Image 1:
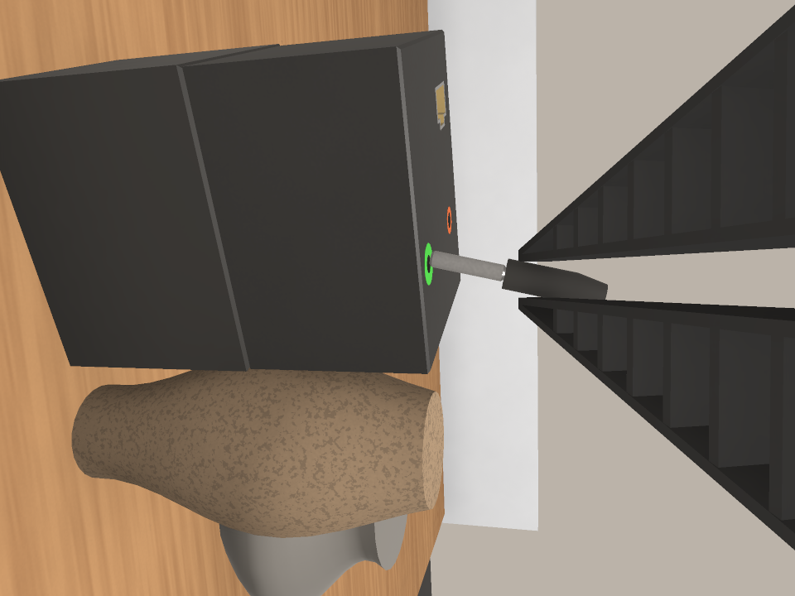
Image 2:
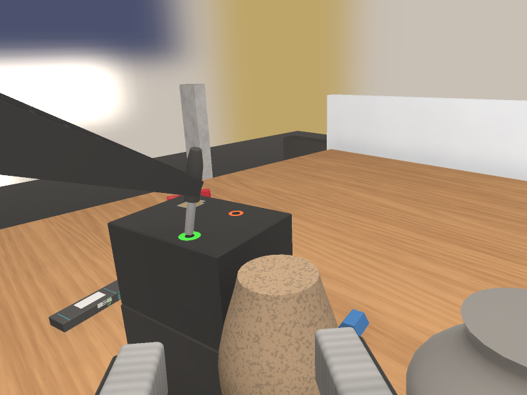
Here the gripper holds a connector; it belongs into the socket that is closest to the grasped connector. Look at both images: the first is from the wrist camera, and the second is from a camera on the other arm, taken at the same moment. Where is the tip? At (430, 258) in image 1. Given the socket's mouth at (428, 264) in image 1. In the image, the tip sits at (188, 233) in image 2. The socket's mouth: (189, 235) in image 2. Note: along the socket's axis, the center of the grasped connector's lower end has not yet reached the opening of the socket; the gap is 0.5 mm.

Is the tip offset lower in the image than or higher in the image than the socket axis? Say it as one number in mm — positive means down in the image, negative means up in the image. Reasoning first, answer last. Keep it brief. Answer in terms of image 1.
Tip at (430, 258), socket at (428, 264)
Gap along the axis ≈ 0.5 mm
Pushed straight in, it lands at (428, 258)
Its miss has a component of 5.8 px up in the image
Scale that way ≈ 4.17 px/mm
Offset = 5.8 / 4.17 = 1.4 mm
Answer: -1.4
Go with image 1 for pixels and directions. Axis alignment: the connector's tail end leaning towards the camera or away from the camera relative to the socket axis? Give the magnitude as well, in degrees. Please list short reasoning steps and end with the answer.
If it were straight, the connector would be seen about 79° from end-on
It's seen about 85° from end-on
Its tail end leans 85 - 79 = 6° away from the camera, so its tip points towards the camera
Answer: 6° away
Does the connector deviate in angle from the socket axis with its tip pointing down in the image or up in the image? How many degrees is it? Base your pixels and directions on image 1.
12° up
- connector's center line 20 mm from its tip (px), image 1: (513, 275)
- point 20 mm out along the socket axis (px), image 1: (513, 263)
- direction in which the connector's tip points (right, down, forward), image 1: [-0.97, -0.21, 0.13]
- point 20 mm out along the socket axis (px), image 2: (185, 194)
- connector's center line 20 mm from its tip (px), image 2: (192, 195)
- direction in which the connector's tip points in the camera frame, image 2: [-0.15, 0.89, 0.43]
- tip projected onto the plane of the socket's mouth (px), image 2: (188, 234)
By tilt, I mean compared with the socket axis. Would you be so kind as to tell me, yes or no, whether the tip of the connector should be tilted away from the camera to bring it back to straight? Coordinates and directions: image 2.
No
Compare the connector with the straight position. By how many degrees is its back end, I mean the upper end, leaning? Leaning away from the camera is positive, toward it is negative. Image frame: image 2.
-10°
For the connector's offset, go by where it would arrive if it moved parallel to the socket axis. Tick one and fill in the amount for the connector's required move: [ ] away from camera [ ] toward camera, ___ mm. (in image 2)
Toward camera, 1.4 mm
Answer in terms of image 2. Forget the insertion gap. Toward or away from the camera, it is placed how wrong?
Too far away from the camera
